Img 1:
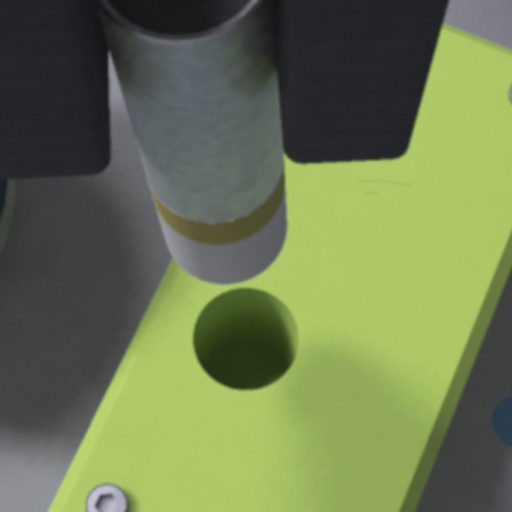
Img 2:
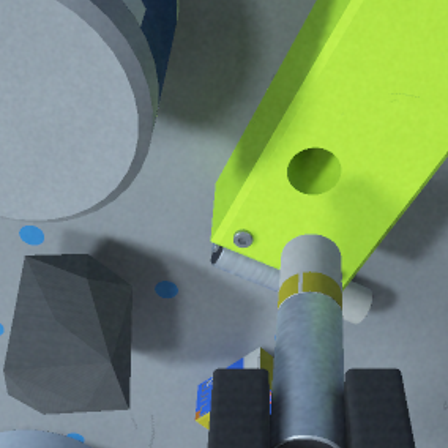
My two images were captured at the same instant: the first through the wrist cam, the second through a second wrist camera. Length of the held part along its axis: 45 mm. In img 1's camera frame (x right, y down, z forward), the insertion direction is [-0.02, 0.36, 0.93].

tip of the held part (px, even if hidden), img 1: (226, 227)
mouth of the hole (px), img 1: (245, 338)
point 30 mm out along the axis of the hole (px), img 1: (250, 243)
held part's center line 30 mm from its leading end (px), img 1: (199, 70)
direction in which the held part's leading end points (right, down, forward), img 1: [0.03, 0.35, 0.93]
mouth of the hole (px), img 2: (314, 171)
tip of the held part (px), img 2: (311, 257)
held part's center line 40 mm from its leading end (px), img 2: (306, 438)
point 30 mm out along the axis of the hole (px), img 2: (321, 263)
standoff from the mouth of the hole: 30 mm
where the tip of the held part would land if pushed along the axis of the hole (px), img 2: (304, 165)
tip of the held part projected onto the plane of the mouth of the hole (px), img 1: (226, 325)
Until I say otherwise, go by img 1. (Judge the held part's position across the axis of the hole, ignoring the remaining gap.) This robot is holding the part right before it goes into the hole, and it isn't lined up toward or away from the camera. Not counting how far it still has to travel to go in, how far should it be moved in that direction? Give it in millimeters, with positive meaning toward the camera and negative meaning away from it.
+1 mm
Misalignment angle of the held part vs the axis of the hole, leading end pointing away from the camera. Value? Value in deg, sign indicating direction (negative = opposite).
0
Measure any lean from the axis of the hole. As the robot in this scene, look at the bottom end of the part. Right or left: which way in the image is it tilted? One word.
right
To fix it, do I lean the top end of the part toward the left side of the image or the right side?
Right side
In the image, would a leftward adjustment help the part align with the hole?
No
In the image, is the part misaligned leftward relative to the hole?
Yes
